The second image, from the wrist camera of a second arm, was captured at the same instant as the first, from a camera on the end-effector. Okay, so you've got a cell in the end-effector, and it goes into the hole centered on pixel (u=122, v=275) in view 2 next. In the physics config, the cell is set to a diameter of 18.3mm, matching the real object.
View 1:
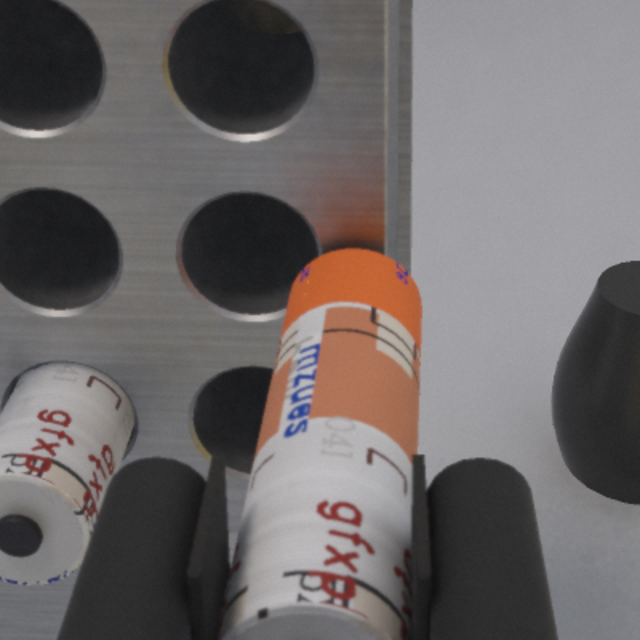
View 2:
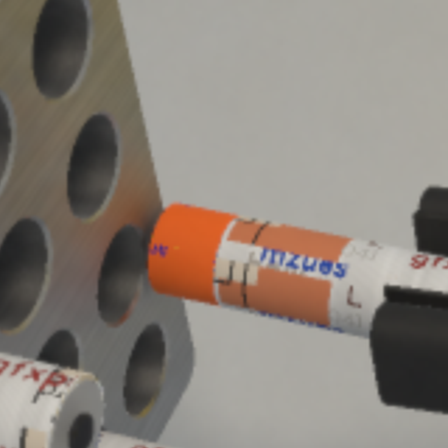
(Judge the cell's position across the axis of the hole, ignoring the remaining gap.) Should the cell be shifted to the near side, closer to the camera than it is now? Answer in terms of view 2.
Yes
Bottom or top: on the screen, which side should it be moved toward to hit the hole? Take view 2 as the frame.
bottom
